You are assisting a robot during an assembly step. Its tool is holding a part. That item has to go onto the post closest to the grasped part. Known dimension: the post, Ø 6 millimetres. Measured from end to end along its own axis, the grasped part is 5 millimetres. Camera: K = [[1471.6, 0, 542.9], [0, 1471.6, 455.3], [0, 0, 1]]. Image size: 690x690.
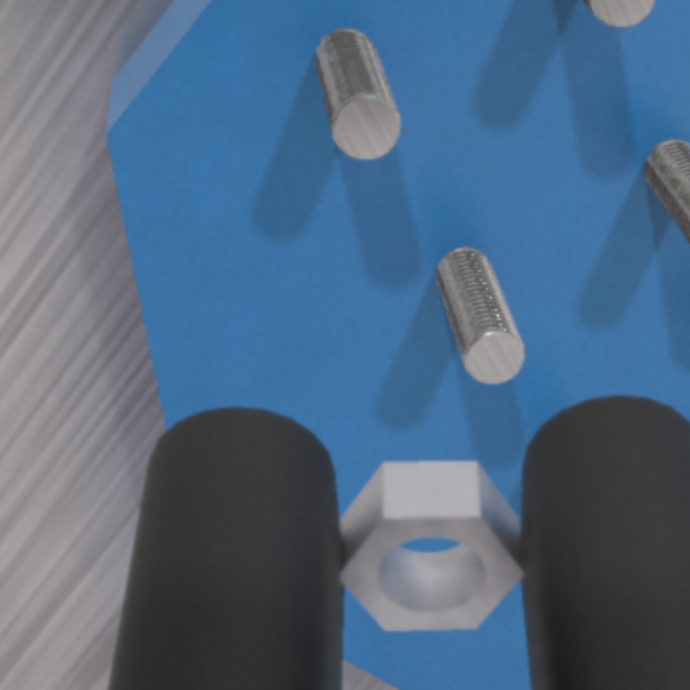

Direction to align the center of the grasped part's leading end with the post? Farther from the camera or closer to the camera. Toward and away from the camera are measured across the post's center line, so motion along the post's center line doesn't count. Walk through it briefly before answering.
Leading end at (429, 516), post at (366, 129)
Gap along the axis ≈ 46.0 mm
Pushed straight on, it lands at (355, 216)
Its miss has a component of 82.3 px farther from the camera
Scale that way ≈ 10.98 px/mm
Offset = 82.3 / 10.98 = 7.5 mm
=> closer
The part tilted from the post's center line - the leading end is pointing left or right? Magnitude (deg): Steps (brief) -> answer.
Leading end at (429, 516)
10 mm back along its center line: (433, 638)
If it were straight, that would be at (454, 617)
The difference has a component of 26.0 px left
At about 17.75 px/mm, that's 26.0 / 17.75 = 1.5 mm
Its rear end leans asin(1.5 / 10) = 9° that way, so its leading end points right
=> right, 9°
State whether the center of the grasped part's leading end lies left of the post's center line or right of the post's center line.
left
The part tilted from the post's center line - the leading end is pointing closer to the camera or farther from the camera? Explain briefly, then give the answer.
If it were straight, the part would be seen about 36° from end-on
It's seen about 44° from end-on
Its rear end leans 44 - 36 = 8° farther from the camera, so its leading end points closer to the camera
=> closer
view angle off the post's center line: 21°
